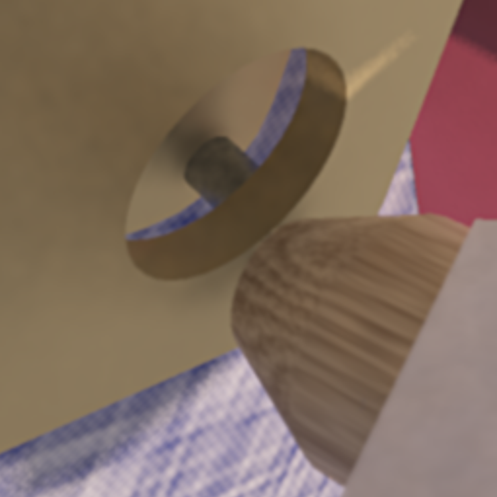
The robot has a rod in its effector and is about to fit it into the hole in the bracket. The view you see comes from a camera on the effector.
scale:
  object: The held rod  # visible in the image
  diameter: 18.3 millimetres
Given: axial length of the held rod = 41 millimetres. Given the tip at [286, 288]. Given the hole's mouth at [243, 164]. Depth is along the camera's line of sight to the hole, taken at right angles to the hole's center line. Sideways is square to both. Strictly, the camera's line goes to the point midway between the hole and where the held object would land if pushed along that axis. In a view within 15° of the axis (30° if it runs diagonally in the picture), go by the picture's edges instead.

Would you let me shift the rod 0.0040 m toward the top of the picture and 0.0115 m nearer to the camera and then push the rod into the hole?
No. Swing the rod's back end 12° toward the bottom of the picture and 13° further from the camera, pivoting on its tip. Then make that move, and push it straight in.
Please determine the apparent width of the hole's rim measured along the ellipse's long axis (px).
286 px
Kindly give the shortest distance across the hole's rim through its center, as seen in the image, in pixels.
144 px
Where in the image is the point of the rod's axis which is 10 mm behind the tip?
[382, 338]
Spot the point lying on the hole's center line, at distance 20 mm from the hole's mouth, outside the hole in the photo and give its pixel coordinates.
[440, 347]
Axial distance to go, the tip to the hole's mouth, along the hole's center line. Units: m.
0.0029 m
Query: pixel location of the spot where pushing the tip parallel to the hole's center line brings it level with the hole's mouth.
[261, 264]
